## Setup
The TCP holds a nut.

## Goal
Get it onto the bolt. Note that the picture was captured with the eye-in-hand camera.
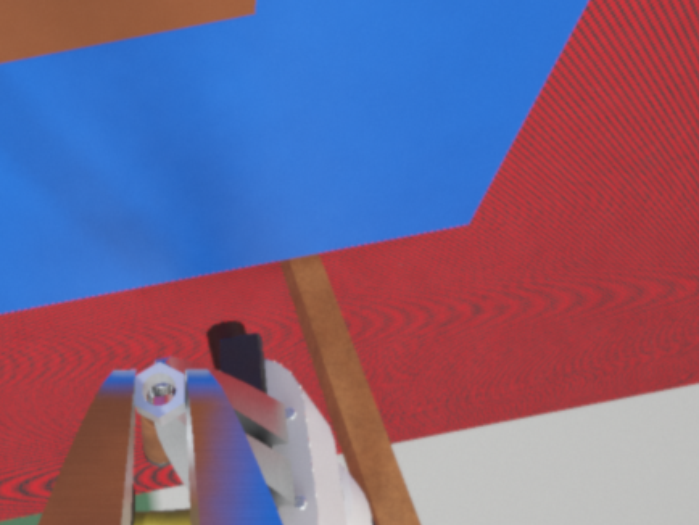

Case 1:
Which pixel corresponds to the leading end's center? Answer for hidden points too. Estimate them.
[162, 398]

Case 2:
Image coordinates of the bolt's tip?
[160, 374]

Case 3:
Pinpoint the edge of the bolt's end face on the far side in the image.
[161, 362]

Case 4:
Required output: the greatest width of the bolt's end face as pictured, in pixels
27

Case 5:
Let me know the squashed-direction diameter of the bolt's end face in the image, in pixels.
25

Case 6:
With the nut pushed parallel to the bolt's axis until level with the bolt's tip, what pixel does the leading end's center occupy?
[162, 410]

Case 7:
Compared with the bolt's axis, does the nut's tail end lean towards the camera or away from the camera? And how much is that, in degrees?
0°

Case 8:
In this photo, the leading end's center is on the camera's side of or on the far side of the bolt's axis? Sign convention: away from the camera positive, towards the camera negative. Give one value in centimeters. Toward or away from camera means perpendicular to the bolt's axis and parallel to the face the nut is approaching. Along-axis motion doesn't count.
-1.0

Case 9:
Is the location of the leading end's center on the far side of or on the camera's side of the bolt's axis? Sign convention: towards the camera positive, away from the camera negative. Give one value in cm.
1.0

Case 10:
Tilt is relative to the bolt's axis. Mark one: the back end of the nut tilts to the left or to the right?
left

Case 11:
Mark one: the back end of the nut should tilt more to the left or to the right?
right
